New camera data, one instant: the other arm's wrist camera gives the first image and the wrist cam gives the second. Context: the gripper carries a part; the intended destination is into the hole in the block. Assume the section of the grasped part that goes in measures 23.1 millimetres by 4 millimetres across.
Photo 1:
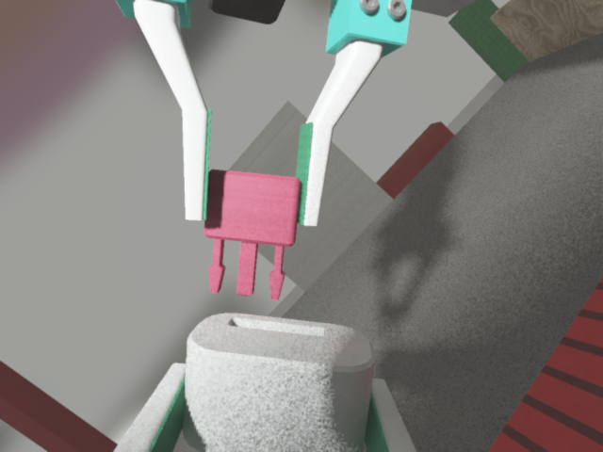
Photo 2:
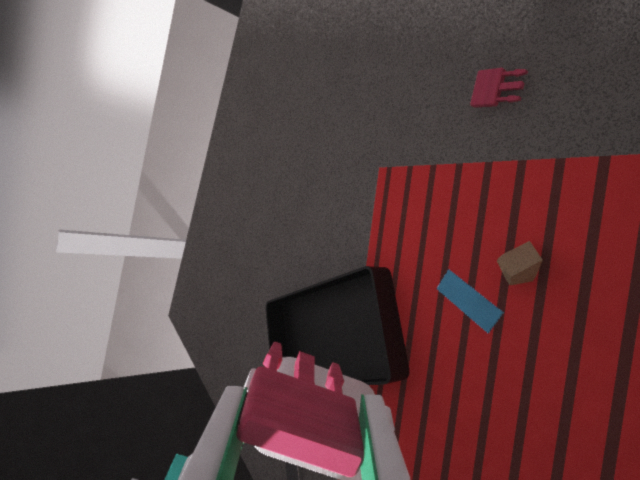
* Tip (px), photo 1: (245, 294)
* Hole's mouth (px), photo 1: (276, 326)
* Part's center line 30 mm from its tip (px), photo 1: (253, 196)
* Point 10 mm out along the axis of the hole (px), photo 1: (280, 288)
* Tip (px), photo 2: (304, 358)
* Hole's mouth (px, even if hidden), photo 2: (317, 426)
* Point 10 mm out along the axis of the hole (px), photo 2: (317, 450)
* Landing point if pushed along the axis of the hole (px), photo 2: (304, 358)
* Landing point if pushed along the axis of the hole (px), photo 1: (245, 295)
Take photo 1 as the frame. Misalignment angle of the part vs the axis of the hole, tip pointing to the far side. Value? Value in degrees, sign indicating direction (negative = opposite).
-1
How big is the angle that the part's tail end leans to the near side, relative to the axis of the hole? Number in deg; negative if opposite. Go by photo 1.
-1
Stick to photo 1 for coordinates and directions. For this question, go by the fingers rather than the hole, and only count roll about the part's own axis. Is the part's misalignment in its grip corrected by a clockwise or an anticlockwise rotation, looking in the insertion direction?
Anticlockwise
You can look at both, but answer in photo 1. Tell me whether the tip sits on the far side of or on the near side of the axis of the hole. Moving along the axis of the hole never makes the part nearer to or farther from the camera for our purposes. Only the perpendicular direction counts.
Far side
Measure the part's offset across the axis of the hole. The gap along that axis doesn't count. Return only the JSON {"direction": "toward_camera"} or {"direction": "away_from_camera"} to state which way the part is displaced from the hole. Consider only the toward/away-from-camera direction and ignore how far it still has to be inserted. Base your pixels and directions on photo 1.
{"direction": "away_from_camera"}
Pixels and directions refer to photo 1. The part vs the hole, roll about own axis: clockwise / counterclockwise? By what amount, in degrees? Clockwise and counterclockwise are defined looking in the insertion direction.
0 degrees
